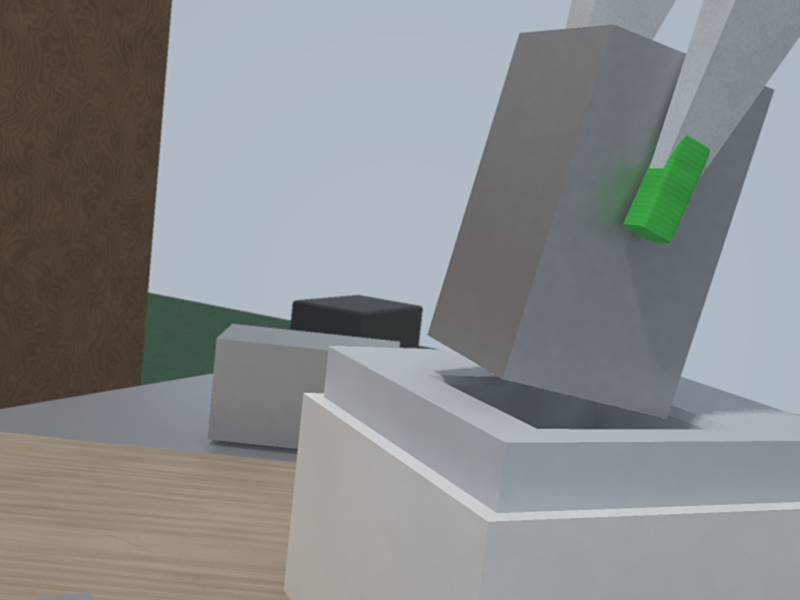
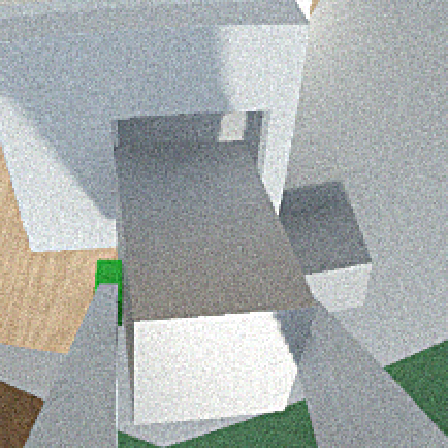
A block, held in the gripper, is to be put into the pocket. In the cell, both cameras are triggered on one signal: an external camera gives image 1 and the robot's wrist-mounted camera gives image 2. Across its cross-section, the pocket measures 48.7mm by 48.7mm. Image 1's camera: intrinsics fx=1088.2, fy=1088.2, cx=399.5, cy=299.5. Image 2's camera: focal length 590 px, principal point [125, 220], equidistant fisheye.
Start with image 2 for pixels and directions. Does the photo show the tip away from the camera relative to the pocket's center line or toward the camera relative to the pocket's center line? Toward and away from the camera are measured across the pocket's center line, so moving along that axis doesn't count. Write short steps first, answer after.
Image 2: tip at [177, 196], pocket at [190, 171]
Image 1: tip at [541, 375], pocket at [574, 400]
Let g be the gap along the axis, d the offset away from image 2's camera, and s the offset to the right in image 2
s ≈ -6.0 mm
In image 2 it looks 7.7 mm out along the axis: 0.7 g + 0.72 d + 0.01 s = 7.7
In image 1 it looks 5.0 mm out along the axis: 0.98 g - 0.12 d - 0.14 s = 5.0
Solving: g = 5.0 mm, d = 5.9 mm
Final answer: Away
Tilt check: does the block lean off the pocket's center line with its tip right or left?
Left
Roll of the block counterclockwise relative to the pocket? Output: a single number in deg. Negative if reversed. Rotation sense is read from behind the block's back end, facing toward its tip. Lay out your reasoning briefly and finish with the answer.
Across its tip, its midline runs from [115, 199] to [237, 193]
Matched to the pocket, that would run from [115, 202] to [237, 190]
So it's rolled about 3° clockwise
Final answer: -3
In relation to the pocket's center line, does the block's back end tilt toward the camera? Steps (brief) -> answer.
If it were straight, the block would be seen about 46° from end-on
It's seen about 37° from end-on
Its back end leans 46 - 37 = 9° toward the camera, so its tip points away from the camera
Final answer: Yes
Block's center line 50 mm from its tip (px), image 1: [604, 175]
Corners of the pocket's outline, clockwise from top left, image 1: [438, 377], [600, 380], [722, 427], [540, 426]
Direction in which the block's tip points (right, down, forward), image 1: [-0.29, 0.95, 0.08]
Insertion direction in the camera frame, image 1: [-0.11, 0.99, 0.12]
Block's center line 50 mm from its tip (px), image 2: [201, 296]
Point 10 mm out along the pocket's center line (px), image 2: [193, 192]
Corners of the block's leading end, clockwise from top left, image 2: [113, 145], [243, 140], [231, 240], [116, 246]
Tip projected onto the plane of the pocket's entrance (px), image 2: [175, 186]
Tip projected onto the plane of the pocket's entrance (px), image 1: [539, 395]
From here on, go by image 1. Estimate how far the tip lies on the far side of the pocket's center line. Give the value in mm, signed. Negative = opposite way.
+0.6
